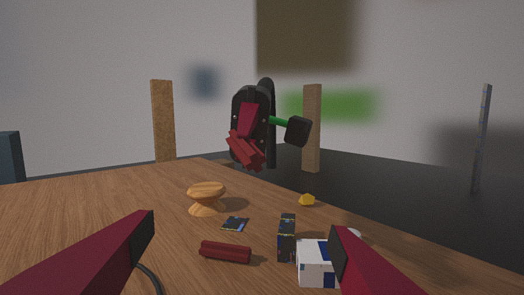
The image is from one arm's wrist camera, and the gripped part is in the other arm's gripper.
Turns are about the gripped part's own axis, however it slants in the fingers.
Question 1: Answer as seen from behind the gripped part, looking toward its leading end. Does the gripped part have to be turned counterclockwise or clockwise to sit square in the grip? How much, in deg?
26° counterclockwise
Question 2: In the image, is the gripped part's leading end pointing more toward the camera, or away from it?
toward
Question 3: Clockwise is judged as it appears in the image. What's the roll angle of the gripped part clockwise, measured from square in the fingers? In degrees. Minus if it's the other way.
-26
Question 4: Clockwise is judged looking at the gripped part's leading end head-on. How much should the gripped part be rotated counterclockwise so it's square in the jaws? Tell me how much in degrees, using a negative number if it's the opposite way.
-26
